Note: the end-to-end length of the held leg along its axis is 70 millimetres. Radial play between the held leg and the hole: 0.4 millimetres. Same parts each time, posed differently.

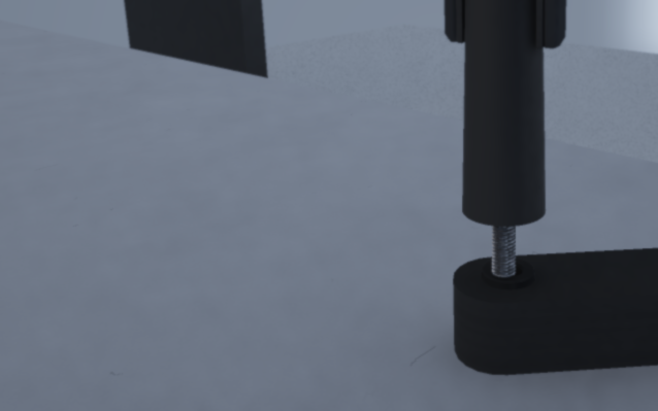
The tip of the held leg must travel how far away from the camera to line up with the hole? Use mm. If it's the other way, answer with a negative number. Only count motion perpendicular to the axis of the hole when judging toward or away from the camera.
3
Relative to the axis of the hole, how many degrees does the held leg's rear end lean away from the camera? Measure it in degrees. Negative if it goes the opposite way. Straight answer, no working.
0
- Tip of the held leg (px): [503, 272]

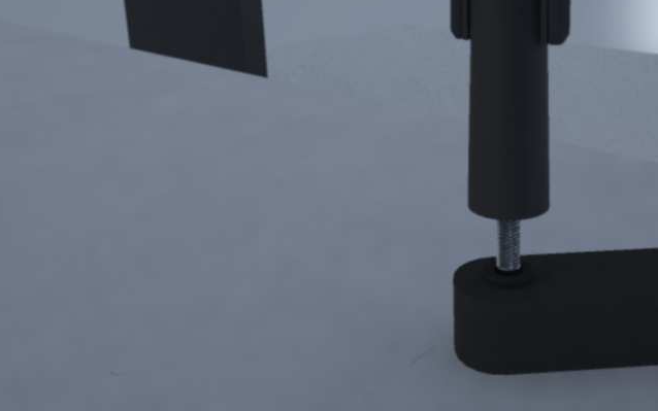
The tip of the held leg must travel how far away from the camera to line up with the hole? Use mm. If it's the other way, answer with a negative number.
0
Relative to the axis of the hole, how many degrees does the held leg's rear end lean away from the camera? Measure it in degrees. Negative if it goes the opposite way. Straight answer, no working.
0
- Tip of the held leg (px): [508, 265]

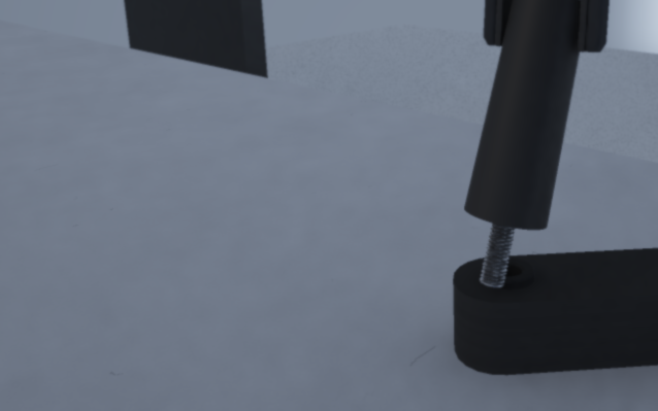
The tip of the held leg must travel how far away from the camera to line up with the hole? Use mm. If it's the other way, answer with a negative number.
9
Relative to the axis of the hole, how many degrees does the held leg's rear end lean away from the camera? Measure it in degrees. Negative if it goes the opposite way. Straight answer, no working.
10
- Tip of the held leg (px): [491, 283]

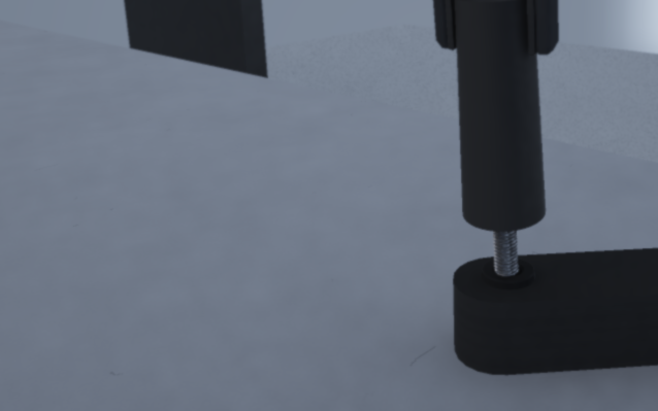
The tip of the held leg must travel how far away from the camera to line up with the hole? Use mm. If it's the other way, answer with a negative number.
2
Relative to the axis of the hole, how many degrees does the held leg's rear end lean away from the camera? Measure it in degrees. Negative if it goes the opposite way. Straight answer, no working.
-5
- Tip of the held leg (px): [506, 270]

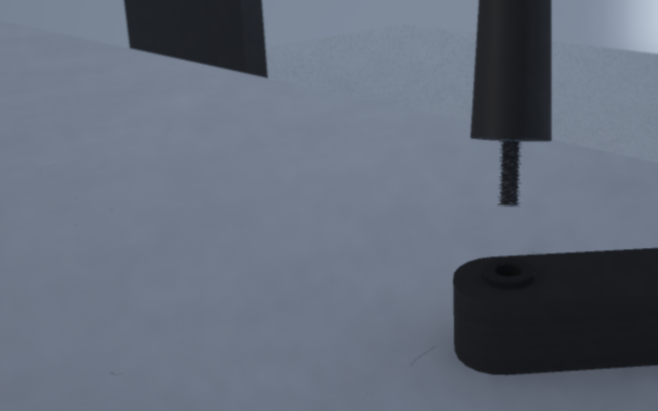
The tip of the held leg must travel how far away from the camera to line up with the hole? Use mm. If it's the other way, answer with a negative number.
0
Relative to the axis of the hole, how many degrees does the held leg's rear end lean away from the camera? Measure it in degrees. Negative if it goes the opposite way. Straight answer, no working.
20
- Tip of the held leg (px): [508, 206]

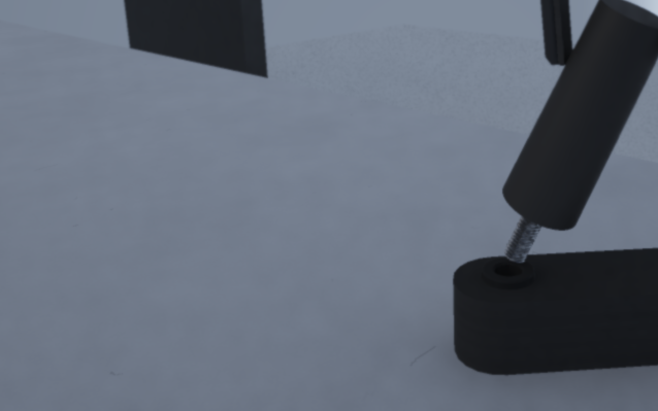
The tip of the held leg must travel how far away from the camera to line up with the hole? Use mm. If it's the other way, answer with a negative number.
-5
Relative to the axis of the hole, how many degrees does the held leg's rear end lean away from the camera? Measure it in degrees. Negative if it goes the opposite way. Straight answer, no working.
-8
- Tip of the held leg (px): [514, 255]

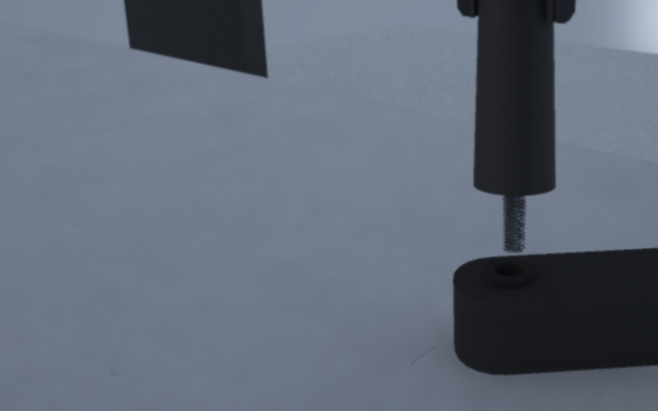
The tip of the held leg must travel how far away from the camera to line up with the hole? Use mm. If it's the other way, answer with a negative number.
1
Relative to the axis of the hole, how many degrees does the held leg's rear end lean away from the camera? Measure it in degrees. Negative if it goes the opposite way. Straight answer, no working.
6
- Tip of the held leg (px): [513, 249]

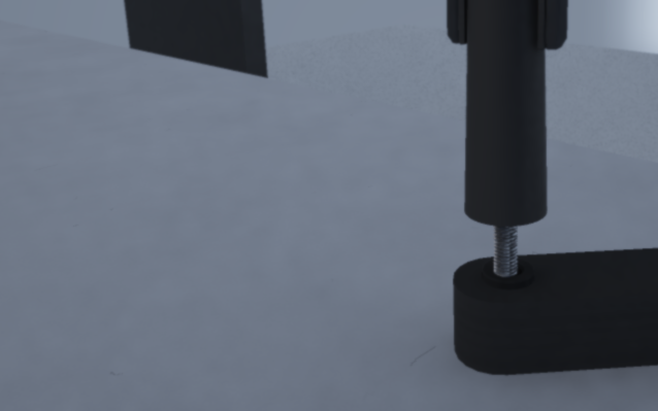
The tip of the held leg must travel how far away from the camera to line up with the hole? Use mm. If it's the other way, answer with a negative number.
2
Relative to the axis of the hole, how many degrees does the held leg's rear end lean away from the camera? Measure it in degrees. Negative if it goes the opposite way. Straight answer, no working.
0
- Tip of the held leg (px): [505, 271]
